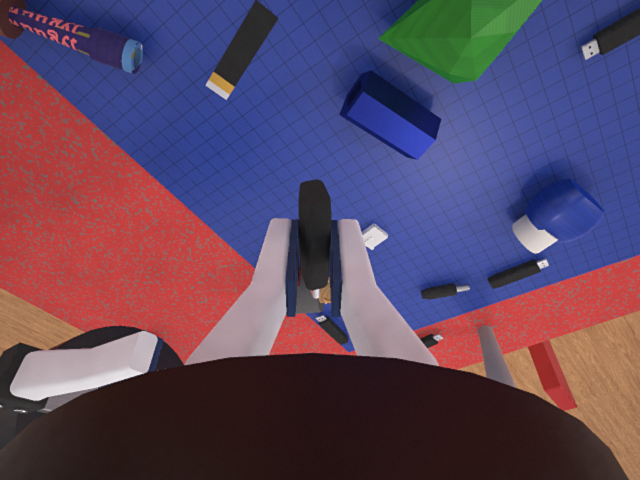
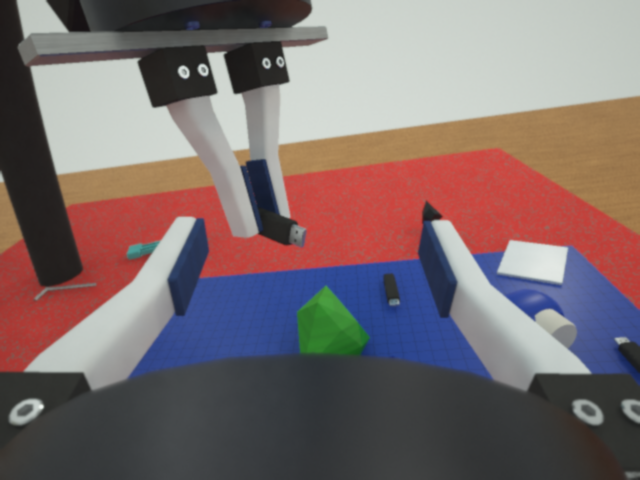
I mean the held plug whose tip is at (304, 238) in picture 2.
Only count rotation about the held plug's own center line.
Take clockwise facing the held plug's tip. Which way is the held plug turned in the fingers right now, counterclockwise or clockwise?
clockwise

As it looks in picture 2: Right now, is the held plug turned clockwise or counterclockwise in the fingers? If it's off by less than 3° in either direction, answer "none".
clockwise

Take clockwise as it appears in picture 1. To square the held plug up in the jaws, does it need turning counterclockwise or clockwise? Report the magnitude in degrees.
clockwise, 17°

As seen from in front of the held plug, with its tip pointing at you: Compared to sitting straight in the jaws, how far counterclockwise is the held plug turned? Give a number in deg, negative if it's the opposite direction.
-17

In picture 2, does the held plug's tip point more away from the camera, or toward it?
toward
